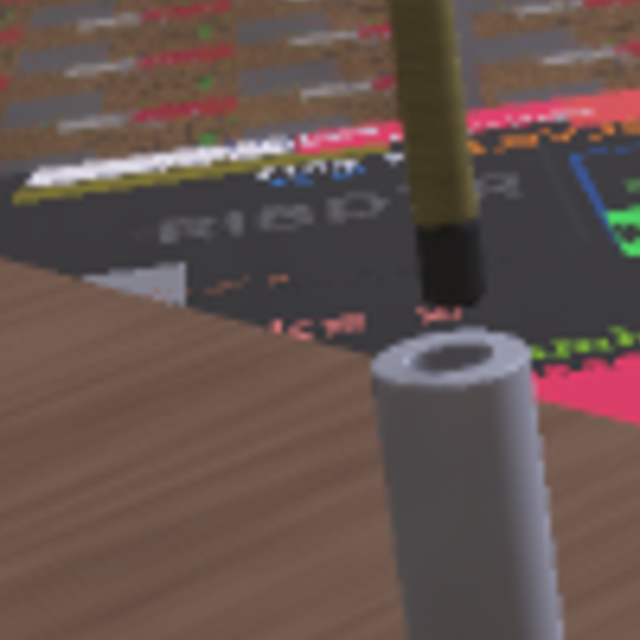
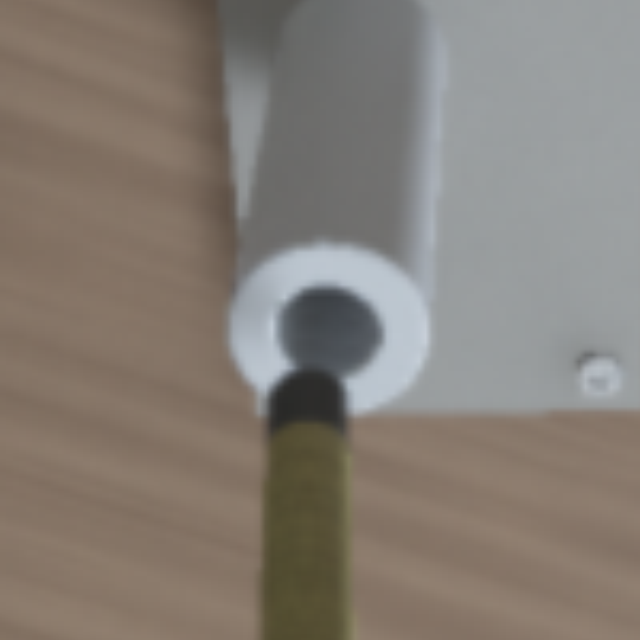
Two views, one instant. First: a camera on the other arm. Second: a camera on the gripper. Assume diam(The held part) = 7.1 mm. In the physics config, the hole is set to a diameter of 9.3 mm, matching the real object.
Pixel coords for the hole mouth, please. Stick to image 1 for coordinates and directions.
(449, 357)
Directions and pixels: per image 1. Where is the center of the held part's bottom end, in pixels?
(455, 303)
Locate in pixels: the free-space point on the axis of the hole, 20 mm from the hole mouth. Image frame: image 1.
(427, 183)
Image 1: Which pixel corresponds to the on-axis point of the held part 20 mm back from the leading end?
(433, 123)
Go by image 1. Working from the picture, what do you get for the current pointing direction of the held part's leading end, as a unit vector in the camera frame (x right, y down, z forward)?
[0.11, 0.98, 0.18]
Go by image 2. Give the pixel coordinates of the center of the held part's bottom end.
(308, 397)
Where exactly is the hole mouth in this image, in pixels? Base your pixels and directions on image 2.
(326, 332)
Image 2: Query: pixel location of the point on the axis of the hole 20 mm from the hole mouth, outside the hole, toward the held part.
(310, 463)
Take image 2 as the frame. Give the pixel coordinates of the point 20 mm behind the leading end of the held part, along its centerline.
(307, 528)
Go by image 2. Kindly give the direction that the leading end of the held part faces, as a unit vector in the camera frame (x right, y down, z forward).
[-0.01, -0.56, 0.83]
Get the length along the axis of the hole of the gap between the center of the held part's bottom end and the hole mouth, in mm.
7
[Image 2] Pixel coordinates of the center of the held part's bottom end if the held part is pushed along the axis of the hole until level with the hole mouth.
(313, 355)
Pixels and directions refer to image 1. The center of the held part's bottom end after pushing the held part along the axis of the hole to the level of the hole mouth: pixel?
(463, 361)
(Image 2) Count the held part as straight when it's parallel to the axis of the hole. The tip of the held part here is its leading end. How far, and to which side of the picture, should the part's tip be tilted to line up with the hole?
4° to the right
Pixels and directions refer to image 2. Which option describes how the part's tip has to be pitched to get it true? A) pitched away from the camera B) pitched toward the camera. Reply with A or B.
B
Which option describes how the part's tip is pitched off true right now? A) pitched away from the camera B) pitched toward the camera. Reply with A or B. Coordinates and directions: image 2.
A
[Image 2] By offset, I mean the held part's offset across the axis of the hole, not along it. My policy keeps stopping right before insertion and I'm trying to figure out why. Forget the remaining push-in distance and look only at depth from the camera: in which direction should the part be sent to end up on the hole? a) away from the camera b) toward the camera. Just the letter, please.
b
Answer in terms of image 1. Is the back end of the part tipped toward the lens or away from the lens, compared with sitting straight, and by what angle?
Away from the lens, 4°
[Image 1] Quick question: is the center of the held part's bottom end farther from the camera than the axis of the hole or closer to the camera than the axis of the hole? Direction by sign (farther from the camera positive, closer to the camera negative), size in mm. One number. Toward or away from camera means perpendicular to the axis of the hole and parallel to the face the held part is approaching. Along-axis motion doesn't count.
-2
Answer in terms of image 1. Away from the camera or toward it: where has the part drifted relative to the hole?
Toward it
